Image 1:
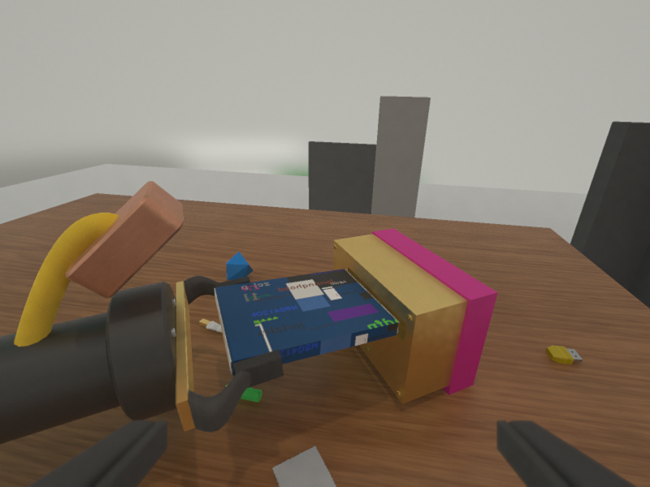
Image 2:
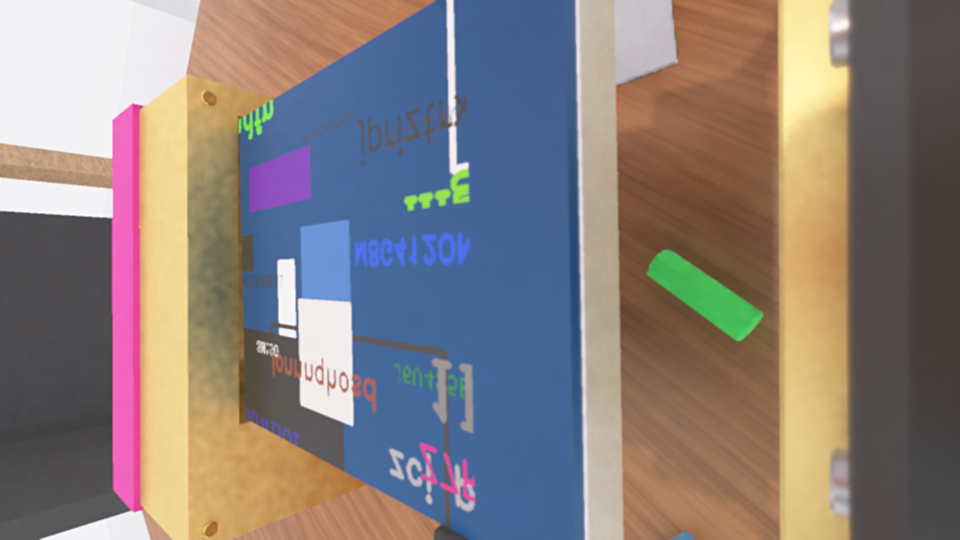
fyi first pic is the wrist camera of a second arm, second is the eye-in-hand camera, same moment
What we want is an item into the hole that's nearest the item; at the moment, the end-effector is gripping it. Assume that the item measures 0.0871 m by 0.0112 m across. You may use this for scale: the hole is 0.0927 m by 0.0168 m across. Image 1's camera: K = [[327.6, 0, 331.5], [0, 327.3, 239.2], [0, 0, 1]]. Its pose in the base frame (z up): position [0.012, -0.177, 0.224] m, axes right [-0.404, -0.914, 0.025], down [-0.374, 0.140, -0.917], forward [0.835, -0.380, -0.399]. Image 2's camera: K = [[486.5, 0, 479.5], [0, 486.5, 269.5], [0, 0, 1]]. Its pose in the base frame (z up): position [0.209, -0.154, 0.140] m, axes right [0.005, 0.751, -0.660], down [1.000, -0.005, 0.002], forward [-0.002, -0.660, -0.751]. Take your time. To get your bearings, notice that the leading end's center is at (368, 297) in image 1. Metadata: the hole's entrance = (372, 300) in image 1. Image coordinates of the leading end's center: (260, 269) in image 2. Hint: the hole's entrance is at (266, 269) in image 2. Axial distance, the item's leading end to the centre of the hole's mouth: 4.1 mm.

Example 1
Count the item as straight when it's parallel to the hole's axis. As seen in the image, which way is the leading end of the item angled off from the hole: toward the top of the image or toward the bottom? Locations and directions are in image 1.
bottom

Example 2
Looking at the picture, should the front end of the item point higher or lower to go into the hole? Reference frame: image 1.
higher

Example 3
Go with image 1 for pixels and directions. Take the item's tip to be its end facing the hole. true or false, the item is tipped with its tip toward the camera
false

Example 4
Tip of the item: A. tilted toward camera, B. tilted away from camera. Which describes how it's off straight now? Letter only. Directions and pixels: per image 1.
B

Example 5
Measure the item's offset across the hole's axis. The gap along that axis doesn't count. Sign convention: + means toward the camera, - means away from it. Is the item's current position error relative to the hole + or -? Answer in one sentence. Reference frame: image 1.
The error is +.

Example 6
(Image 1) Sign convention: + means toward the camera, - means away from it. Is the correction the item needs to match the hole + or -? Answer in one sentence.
The correction is -.

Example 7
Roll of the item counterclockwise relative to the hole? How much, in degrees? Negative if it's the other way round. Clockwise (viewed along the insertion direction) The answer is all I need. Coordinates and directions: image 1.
+1

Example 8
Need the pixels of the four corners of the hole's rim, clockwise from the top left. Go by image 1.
(348, 266), (406, 324), (403, 343), (347, 282)

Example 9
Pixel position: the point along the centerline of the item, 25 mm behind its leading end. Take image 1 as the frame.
(341, 302)

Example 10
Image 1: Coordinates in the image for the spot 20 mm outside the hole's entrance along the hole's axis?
(350, 305)

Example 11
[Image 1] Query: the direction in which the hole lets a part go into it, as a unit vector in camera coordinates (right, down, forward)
[0.91, -0.14, 0.38]

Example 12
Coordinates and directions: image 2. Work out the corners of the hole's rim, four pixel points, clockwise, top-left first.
(237, 115), (290, 127), (292, 412), (238, 424)

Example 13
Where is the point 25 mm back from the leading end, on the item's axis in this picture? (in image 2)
(297, 268)

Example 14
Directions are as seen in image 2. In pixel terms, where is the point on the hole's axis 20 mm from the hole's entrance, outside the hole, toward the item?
(298, 269)

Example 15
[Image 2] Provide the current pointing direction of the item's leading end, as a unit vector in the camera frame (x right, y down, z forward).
[-0.72, 0.01, 0.70]

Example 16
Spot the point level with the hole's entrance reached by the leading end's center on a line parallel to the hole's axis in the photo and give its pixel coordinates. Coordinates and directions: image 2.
(254, 269)

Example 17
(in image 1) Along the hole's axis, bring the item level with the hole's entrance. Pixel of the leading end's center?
(372, 296)

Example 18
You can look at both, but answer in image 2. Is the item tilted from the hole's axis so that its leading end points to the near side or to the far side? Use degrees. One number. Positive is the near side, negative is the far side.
-3
